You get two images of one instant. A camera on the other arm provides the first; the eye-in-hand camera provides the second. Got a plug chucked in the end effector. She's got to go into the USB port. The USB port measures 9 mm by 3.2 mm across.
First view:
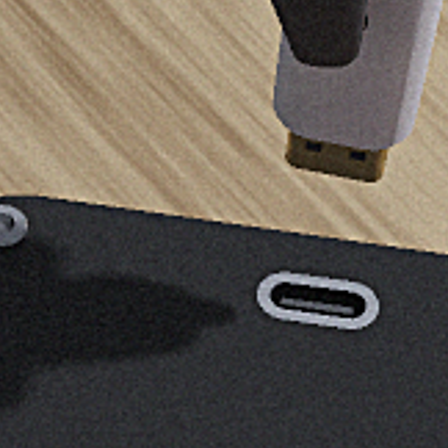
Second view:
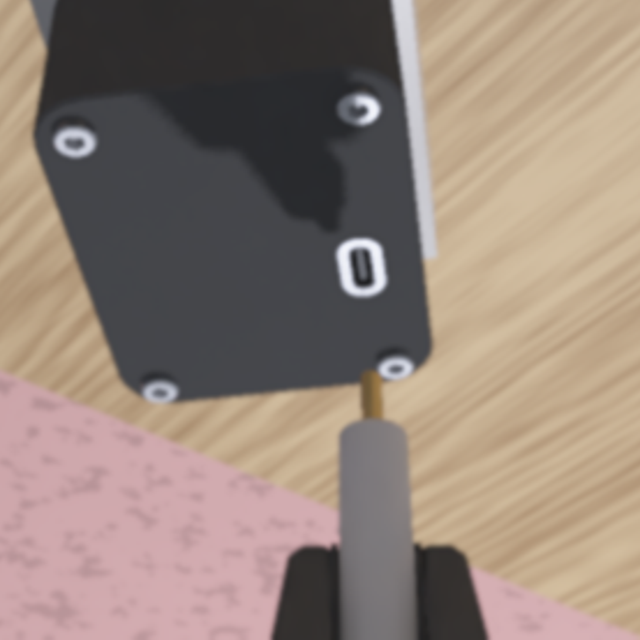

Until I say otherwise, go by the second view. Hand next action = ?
Tilt the plug's rear end 3 deg right, pivoting on its leading end. Twist it 4 deg counterclockwise, as seen from its rear end. Shift the plug 1 mm away from the camera. Then guide it straight in.
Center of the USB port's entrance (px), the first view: (317, 300)
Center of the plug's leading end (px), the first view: (334, 165)
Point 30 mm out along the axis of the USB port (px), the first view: (362, 63)
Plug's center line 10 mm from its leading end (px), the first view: (348, 83)
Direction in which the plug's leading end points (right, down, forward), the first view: [-0.04, 0.47, 0.88]
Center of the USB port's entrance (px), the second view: (361, 267)
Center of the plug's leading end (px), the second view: (371, 389)
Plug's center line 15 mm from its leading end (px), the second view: (375, 512)
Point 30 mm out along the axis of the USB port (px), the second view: (380, 487)
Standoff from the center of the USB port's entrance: 18 mm
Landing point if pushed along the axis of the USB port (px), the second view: (360, 264)
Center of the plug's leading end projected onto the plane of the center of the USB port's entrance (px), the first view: (309, 300)
